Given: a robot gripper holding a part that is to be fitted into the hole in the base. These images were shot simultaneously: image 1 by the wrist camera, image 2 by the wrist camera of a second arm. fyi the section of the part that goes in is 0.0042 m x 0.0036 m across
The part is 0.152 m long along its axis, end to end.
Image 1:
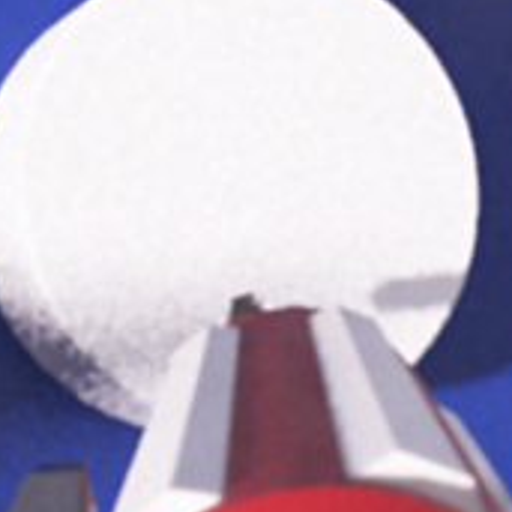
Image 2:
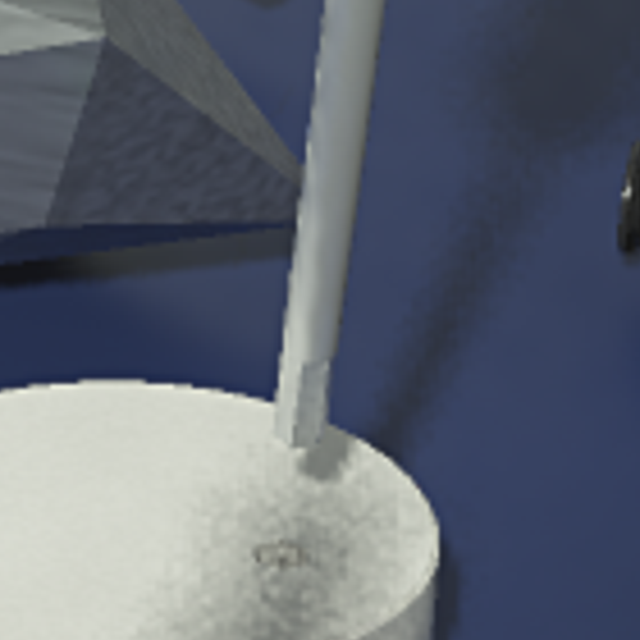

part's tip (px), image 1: [281, 316]
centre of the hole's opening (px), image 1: [249, 313]
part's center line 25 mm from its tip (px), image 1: [284, 342]
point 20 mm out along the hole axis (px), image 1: [323, 300]
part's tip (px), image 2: [298, 432]
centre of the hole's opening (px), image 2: [281, 554]
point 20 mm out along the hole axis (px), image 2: [298, 322]
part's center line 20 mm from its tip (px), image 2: [322, 251]
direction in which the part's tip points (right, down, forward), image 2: [-0.10, 0.73, 0.68]
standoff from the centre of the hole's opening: 11.2 mm
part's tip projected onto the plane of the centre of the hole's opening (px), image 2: [289, 561]
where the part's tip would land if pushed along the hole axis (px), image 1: [242, 323]
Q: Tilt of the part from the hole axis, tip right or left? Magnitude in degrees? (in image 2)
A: 2 deg left
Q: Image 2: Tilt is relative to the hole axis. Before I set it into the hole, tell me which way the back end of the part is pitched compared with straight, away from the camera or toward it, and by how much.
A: Toward the camera by 21°
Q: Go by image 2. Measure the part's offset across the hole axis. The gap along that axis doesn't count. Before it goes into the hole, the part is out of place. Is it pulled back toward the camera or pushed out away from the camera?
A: Pulled back
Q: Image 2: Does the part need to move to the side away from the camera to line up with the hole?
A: Yes
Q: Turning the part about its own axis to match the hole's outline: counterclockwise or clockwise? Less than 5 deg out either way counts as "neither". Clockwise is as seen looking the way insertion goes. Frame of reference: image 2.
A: counterclockwise
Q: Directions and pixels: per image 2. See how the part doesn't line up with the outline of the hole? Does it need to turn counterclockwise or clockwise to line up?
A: counterclockwise
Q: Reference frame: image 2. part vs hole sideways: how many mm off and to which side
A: 0.7 mm, right
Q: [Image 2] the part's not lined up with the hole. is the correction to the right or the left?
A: to the left
